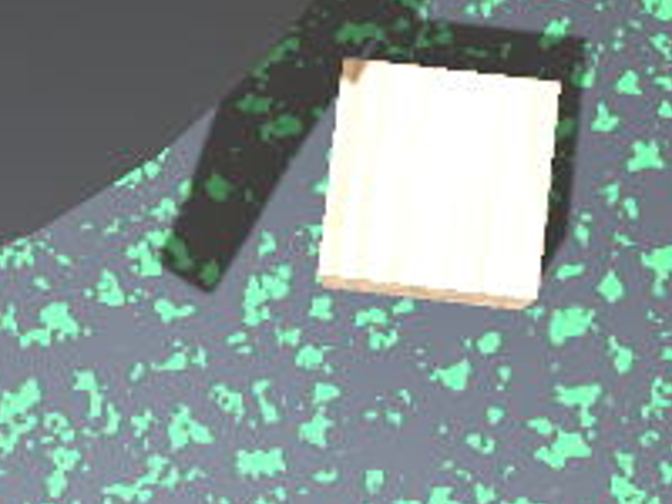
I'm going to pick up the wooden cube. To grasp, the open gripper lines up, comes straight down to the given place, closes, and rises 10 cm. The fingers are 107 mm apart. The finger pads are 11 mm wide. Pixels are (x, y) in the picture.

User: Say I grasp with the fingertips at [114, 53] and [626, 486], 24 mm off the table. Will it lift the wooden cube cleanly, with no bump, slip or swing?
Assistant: No
